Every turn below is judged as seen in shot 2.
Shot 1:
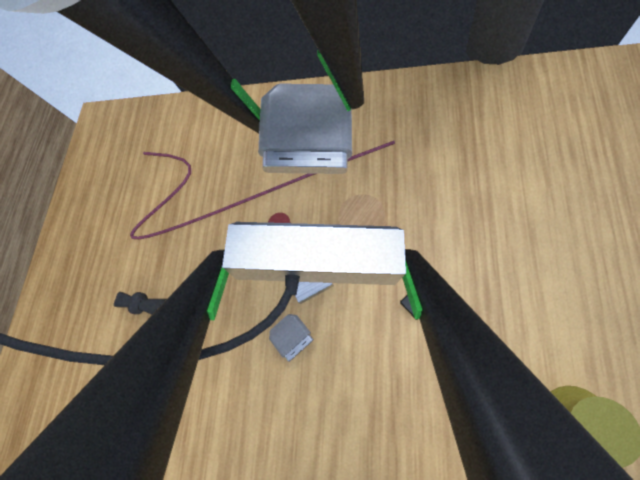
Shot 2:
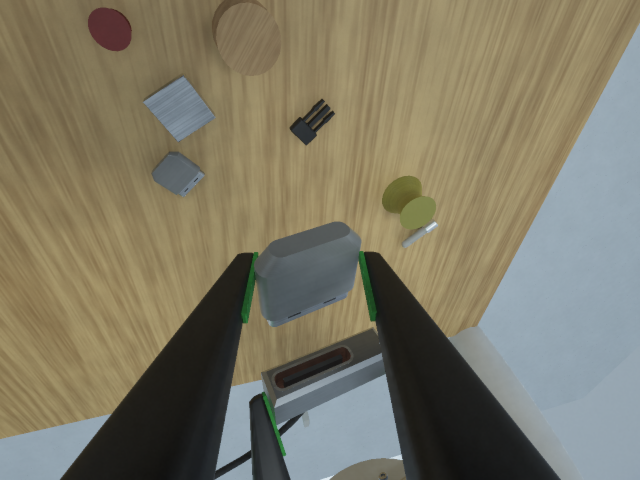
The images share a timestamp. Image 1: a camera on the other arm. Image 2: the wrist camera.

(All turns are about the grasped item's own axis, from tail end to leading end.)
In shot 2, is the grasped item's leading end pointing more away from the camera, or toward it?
away

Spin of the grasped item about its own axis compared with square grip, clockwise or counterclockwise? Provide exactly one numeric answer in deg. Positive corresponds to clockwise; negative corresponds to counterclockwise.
-26.0

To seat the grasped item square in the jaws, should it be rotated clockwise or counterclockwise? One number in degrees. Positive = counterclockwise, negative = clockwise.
-26.0

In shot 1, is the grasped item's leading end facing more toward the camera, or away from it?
toward
